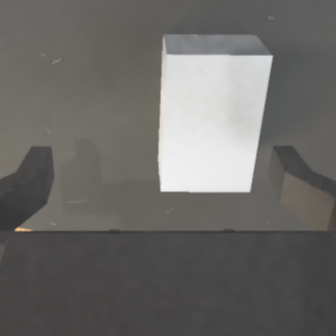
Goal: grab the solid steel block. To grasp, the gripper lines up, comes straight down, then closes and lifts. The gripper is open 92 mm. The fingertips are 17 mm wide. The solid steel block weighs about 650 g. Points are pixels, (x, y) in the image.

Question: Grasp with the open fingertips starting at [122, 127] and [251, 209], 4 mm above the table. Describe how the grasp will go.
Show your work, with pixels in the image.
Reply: Way in: clear.
The fingers overlap it by 22 mm from their tips.
They meet a corner or a slope.
That's too steep for friction to hold.
Answer: It slips out as the fingers close.
